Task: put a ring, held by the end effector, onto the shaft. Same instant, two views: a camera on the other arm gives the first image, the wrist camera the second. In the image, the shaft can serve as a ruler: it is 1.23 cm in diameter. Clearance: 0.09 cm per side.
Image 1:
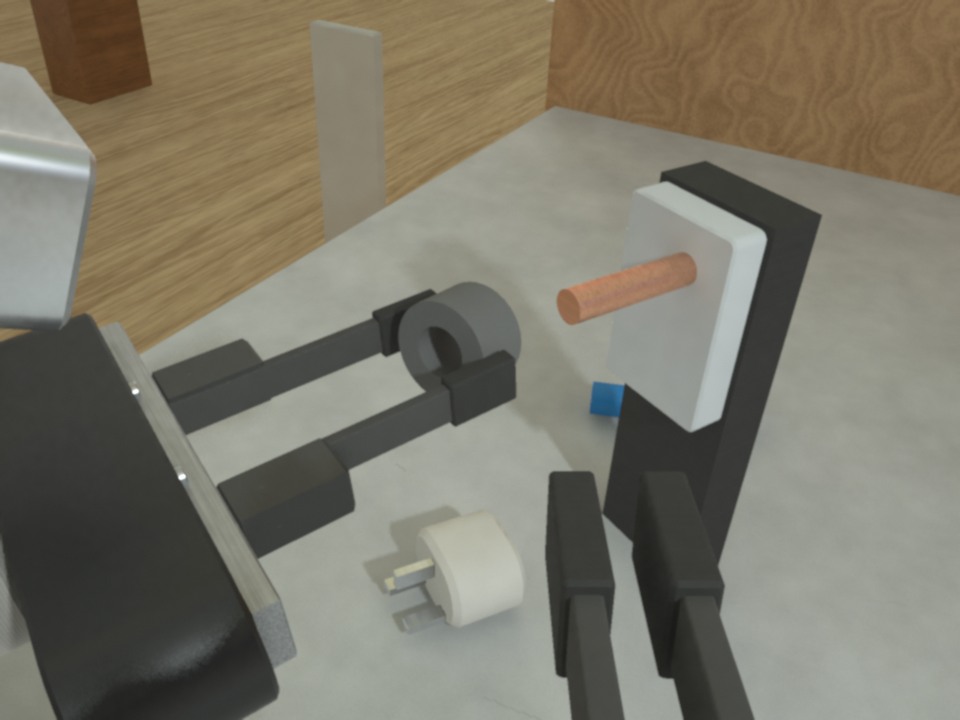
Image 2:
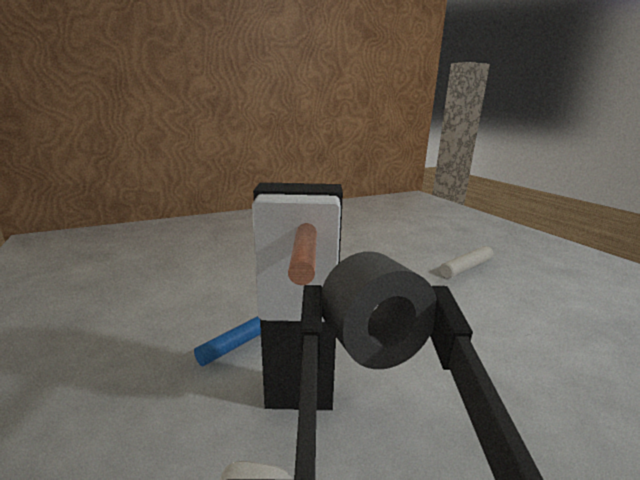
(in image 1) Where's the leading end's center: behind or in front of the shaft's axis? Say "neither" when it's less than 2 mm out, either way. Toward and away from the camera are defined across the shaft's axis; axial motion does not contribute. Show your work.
Image 1: leading end at [479, 330], shaft at [568, 307]
Image 2: leading end at [362, 295], shaft at [301, 273]
Let g be the gap along the axis, d the offset away from image 1's camera, and s the offset downward in image 1
s ≈ -1.6 mm
In image 1 it looks 24.6 mm out along the axis: 0.82 g + 0.57 d = 24.6
In image 2 it looks 19.0 mm across the axis (right is positive): -0.71 d + 0.71 s = 19.0
Solving: g = 49.7 mm, d = -28.4 mm
Answer: In front

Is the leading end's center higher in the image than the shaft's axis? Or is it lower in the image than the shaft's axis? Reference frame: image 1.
Higher

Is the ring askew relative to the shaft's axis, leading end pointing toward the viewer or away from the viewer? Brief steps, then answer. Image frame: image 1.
If it were straight, the ring would be seen about 61° from end-on
It's seen about 42° from end-on
Its back end leans 61 - 42 = 19° toward the viewer, so its leading end points away from the viewer
Answer: Away

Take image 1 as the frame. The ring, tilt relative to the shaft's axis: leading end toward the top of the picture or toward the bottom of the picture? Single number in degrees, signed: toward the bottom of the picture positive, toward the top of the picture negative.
-8
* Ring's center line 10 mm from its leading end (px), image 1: [456, 343]
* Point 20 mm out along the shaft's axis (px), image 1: [518, 323]
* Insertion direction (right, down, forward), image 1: [0.83, -0.29, 0.47]
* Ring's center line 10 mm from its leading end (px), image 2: [378, 309]
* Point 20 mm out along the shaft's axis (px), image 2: [298, 296]
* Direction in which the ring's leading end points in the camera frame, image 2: [-0.34, -0.26, 0.91]
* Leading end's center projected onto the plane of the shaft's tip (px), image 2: [350, 235]
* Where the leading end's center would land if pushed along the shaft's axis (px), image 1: [619, 285]

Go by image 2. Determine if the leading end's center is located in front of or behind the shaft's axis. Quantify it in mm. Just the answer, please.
18.2 mm in front

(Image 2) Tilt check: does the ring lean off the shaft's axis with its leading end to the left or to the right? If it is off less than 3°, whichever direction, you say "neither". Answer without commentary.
Left
